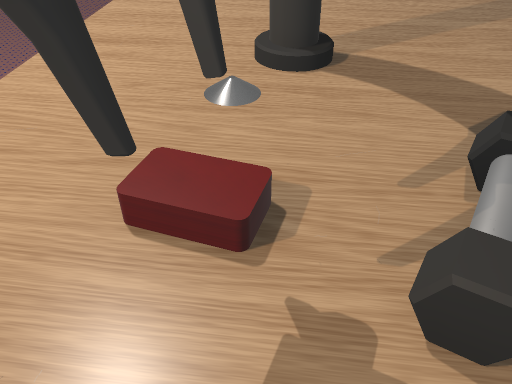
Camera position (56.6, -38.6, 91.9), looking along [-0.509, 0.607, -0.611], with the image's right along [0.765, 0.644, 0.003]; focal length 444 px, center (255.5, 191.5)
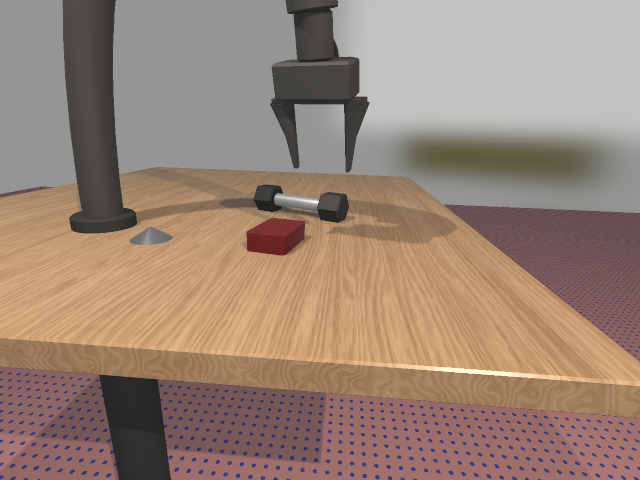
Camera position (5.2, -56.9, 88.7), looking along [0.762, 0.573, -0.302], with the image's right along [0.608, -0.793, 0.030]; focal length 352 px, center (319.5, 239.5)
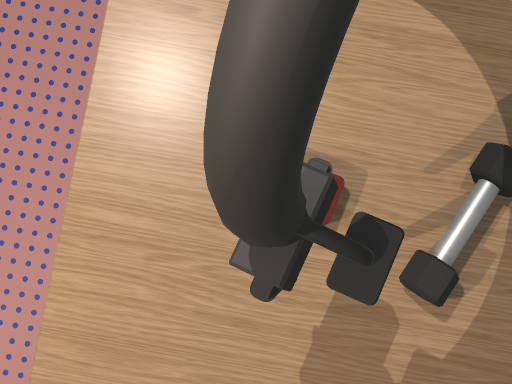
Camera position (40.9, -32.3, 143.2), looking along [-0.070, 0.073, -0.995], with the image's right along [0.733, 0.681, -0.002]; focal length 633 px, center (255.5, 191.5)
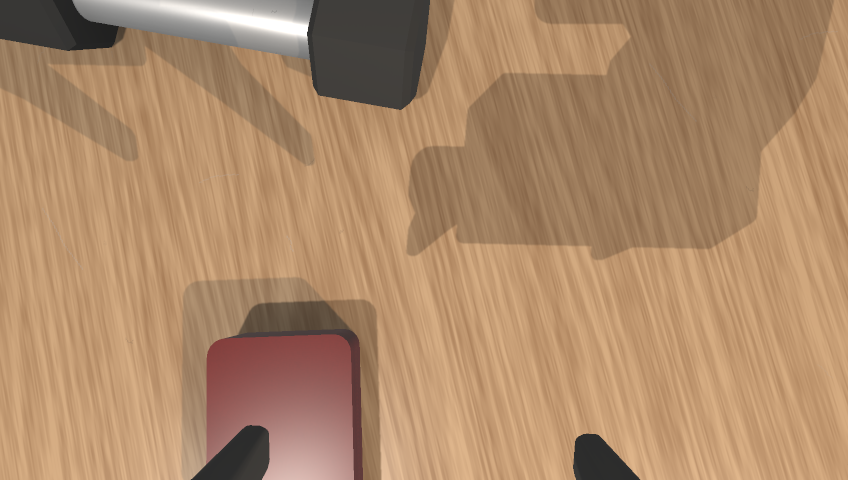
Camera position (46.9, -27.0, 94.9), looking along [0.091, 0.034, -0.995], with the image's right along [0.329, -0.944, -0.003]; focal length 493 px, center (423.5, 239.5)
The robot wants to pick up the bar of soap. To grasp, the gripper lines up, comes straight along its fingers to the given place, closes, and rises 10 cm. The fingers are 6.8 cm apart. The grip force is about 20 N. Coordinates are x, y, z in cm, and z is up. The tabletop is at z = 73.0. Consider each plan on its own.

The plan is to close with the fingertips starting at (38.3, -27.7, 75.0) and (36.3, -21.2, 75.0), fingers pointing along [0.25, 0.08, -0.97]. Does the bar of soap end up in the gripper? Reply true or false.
true

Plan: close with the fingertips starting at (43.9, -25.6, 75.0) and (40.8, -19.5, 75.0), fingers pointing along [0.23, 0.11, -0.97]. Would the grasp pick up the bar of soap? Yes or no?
Yes

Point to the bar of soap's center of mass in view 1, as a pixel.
(197, 195)

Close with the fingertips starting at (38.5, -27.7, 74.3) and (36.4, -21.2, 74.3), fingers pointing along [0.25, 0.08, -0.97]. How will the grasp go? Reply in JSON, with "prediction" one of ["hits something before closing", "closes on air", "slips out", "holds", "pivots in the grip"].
{"prediction": "holds"}

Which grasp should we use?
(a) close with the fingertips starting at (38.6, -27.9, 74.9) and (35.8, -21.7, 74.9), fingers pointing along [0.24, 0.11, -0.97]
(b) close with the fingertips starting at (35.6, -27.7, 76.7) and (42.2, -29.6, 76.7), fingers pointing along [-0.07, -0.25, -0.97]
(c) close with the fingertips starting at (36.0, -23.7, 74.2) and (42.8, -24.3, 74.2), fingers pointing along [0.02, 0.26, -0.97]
(a)

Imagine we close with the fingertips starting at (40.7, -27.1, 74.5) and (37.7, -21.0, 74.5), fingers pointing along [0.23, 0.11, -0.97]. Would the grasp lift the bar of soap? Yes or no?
Yes

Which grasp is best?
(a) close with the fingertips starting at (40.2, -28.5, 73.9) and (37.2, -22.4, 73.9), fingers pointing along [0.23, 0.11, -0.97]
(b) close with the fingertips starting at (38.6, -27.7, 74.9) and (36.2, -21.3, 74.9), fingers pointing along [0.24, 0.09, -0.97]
(b)
